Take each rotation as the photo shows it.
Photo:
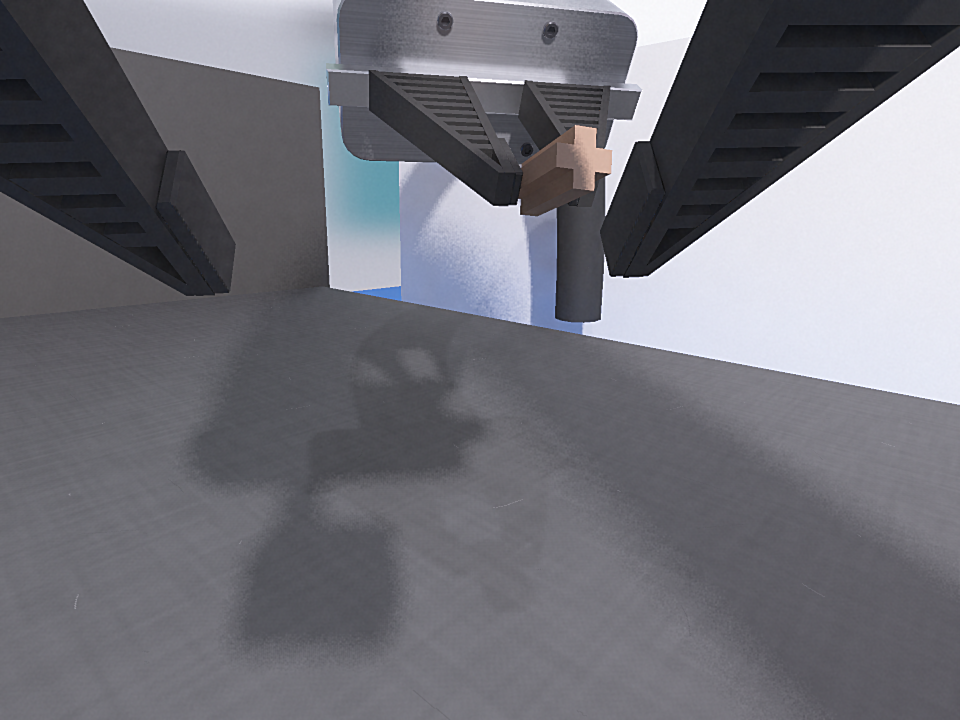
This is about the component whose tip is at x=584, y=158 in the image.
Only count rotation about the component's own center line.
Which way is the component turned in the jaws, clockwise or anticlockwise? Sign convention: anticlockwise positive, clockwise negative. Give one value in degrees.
-4
